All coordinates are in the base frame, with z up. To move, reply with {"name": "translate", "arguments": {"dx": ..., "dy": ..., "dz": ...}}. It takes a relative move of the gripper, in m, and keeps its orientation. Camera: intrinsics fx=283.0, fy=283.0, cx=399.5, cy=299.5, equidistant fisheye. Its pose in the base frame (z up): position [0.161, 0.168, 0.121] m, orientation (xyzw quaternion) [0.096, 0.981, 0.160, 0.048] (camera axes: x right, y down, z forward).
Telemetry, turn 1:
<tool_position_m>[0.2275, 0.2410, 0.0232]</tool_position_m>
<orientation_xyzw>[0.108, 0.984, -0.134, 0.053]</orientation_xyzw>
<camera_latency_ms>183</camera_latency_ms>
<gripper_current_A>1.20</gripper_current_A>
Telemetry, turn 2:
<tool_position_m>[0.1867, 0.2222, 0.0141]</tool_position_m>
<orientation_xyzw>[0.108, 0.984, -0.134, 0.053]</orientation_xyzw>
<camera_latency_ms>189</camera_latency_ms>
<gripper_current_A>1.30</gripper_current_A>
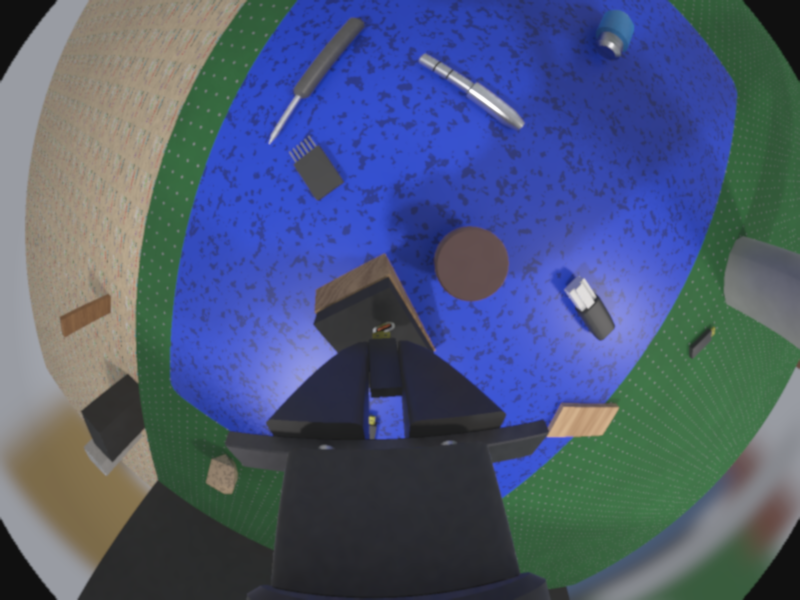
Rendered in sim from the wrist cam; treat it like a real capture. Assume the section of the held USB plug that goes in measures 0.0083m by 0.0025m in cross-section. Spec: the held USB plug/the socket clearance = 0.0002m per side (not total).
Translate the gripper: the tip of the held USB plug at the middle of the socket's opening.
{"name": "translate", "arguments": {"dx": -0.0013, "dy": -0.0014, "dz": -0.0021}}

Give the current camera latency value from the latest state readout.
189 ms

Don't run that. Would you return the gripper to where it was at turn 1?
{"name": "translate", "arguments": {"dx": 0.0408, "dy": 0.0188, "dz": 0.0091}}

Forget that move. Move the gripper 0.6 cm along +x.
{"name": "translate", "arguments": {"dx": 0.0060, "dy": 0.0000, "dz": 0.0000}}
